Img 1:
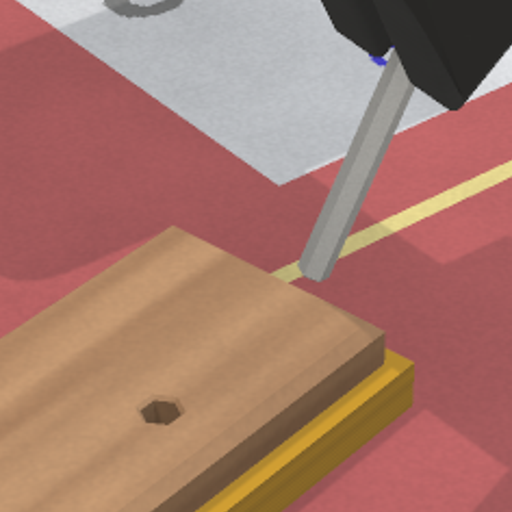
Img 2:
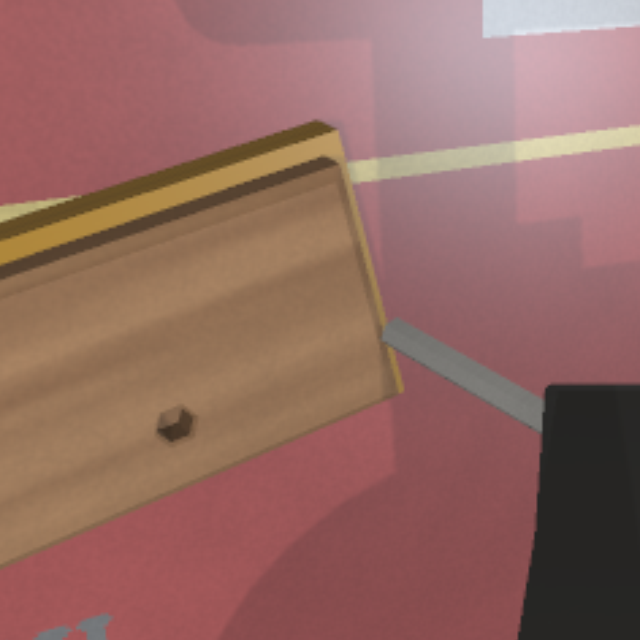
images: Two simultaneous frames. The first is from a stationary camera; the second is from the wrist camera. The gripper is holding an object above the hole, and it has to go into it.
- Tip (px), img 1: (312, 273)
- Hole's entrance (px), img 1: (160, 409)
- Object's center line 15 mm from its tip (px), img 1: (362, 161)
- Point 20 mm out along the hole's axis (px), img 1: (154, 250)
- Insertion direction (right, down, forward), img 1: [-0.04, 0.78, 0.63]
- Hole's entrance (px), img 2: (176, 426)
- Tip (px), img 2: (391, 330)
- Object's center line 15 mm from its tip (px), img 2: (482, 382)
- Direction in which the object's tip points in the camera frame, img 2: [-0.78, -0.40, 0.48]
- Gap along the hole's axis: 1.6 mm
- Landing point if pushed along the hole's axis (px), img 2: (385, 326)
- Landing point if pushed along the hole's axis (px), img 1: (312, 285)
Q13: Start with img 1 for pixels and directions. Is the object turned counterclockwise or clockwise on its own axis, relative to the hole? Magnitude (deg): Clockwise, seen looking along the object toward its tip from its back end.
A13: 1.9° counterclockwise
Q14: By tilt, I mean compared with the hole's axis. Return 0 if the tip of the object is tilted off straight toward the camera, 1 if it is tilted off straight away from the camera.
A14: 0
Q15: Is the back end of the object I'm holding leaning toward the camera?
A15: No.
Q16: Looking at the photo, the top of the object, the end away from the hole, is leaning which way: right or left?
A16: right
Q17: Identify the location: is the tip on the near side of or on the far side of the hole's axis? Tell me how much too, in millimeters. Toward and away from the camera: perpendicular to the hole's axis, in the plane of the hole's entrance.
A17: 21.2 mm to the far side
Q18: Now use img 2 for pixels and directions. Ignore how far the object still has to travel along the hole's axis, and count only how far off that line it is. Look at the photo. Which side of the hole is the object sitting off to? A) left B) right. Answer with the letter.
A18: B
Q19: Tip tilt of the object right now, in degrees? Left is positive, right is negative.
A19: +17.3°
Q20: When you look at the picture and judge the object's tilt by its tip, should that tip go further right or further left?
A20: The tip should go further right.
